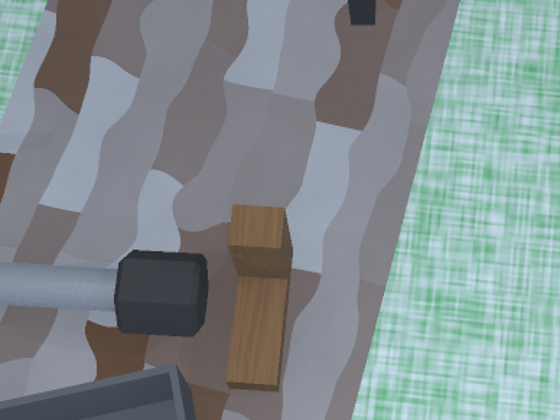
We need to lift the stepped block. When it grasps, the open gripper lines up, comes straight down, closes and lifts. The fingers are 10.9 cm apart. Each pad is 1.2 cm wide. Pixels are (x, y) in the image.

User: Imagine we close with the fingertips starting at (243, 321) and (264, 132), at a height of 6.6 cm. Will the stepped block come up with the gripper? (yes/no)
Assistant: yes
